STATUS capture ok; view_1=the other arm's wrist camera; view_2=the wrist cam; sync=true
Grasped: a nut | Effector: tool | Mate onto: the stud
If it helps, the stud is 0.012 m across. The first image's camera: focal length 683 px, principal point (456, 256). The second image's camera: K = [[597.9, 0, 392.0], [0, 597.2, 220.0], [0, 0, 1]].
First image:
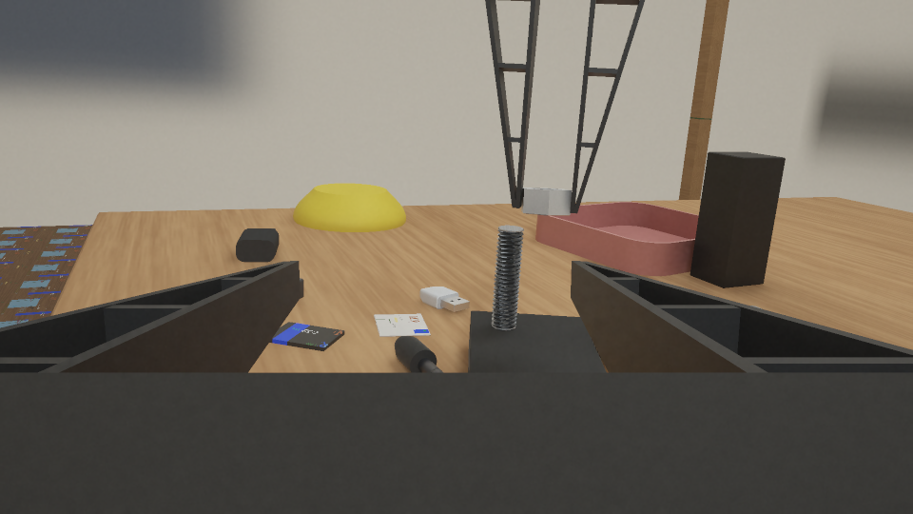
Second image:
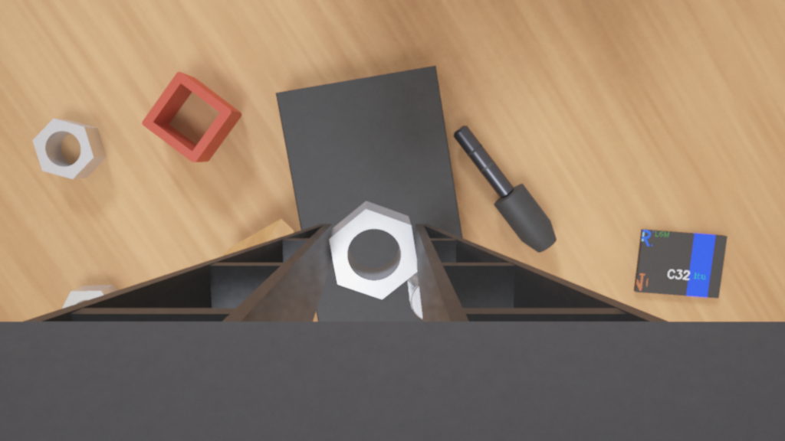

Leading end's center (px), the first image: (545, 213)
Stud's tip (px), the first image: (511, 227)
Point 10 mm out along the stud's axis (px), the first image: (512, 205)
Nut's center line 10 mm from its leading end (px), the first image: (546, 189)
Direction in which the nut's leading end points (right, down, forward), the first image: [-0.04, 0.99, 0.14]
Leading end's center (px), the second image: (373, 243)
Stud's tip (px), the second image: (432, 301)
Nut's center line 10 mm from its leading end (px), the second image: (374, 254)
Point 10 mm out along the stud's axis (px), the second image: (434, 310)
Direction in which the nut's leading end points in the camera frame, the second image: [-0.04, -0.22, 0.97]
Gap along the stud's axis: 11 mm
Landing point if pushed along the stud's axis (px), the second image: (375, 237)
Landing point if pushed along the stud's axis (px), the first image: (542, 239)
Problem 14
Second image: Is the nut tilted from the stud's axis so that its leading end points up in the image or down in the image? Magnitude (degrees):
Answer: Up, 7°
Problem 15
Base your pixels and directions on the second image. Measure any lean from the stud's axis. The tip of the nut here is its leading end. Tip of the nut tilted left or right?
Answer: Left
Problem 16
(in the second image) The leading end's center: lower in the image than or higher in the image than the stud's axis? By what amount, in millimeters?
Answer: Higher, 18 mm
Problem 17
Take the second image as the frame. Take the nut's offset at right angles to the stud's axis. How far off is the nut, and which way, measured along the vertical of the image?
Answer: 18 mm toward the top
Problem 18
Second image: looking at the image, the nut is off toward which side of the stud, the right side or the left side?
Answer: the left side
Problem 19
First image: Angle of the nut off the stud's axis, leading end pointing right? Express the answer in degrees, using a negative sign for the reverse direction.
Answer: +2
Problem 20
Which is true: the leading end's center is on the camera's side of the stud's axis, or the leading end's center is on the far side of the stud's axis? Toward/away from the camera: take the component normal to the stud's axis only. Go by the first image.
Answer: Camera's side
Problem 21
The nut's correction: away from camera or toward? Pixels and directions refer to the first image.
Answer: Away from the camera.
